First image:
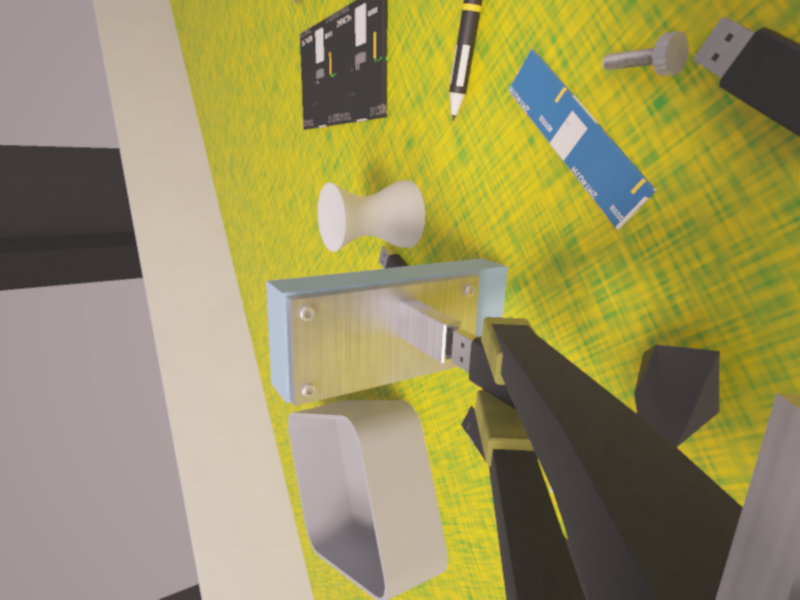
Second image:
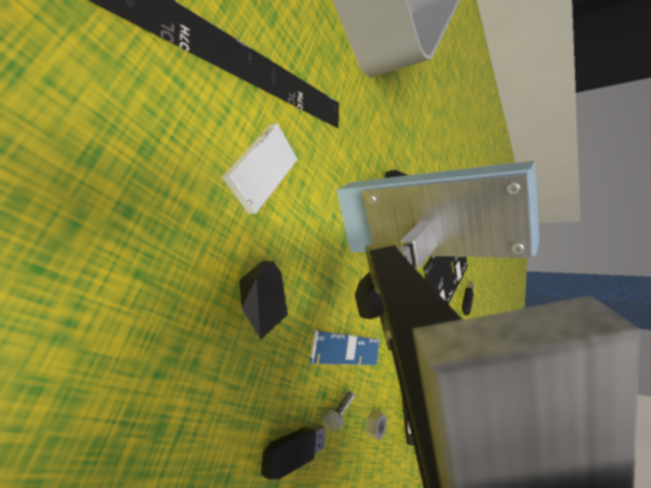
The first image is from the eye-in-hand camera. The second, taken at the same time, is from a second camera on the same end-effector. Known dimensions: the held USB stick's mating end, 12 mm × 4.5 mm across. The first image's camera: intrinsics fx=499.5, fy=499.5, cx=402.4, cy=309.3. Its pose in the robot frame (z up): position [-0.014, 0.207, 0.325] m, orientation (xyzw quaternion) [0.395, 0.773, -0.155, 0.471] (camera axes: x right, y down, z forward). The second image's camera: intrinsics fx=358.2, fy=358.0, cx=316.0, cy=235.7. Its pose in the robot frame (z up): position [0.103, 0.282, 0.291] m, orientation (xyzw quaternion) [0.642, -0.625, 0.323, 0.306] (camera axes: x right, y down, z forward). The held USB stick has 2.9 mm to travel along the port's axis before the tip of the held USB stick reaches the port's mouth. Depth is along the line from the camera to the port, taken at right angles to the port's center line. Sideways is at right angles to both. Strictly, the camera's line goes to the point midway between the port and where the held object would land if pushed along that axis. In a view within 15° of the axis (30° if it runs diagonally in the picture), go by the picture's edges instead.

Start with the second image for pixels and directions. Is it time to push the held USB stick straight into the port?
Yes. It's lined up and straight, so push it straight in.

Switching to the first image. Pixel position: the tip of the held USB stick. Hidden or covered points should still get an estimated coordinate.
(457,345)

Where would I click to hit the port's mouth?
(452,342)

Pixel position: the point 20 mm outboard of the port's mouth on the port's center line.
(489,363)

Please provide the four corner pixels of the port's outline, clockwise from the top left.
(447,327), (458,325), (456,357), (445,360)

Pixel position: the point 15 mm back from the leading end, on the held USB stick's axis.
(484,360)

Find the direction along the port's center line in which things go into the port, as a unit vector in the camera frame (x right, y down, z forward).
[-0.52, -0.28, 0.80]

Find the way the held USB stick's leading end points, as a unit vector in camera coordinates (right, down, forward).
[-0.53, -0.28, 0.80]

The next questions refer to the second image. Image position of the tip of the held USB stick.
(406,257)

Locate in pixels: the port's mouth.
(409,255)

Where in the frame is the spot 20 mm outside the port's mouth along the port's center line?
(393,273)

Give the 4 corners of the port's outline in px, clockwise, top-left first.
(402,243), (411,243), (415,266), (406,266)

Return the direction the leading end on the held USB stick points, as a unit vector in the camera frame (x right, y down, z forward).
[0.56, -0.37, 0.74]

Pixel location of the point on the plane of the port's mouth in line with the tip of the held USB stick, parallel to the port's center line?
(409,255)

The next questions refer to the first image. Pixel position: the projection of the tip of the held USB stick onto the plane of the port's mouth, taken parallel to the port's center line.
(452,342)
